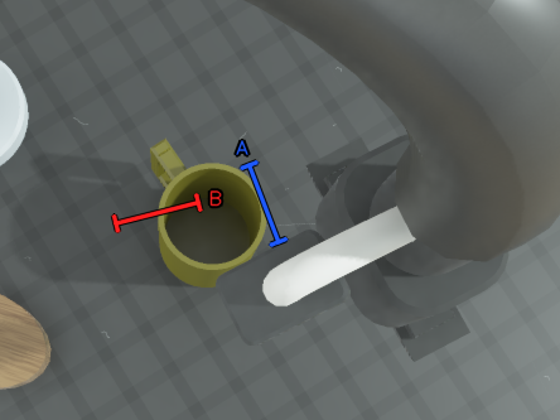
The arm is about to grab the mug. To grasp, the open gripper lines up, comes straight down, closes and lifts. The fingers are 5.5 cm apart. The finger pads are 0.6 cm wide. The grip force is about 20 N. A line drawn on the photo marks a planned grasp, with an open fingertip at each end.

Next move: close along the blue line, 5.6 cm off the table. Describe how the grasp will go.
It slips out as the fingers close.
